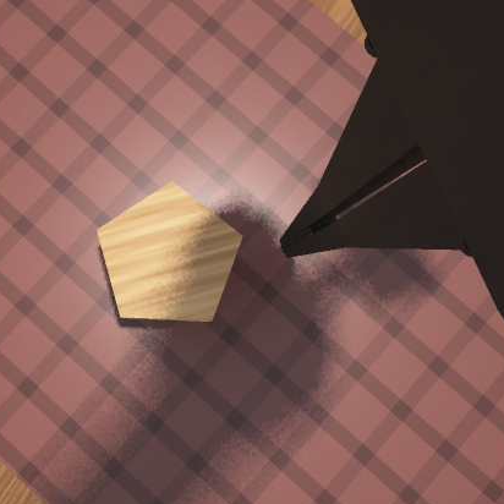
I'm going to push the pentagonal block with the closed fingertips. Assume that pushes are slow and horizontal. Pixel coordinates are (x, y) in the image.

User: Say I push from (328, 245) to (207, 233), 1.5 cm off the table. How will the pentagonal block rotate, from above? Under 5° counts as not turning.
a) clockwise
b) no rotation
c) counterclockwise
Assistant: c

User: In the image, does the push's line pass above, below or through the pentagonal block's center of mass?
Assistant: Above it

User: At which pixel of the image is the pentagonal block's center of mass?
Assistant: (168, 260)
